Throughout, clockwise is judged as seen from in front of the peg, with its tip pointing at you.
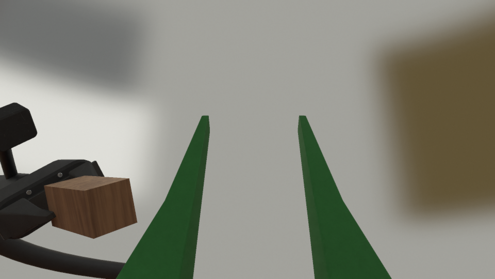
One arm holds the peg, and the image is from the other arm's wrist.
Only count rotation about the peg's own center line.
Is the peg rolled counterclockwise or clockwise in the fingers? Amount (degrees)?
Clockwise, 17°

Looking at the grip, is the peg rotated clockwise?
Yes
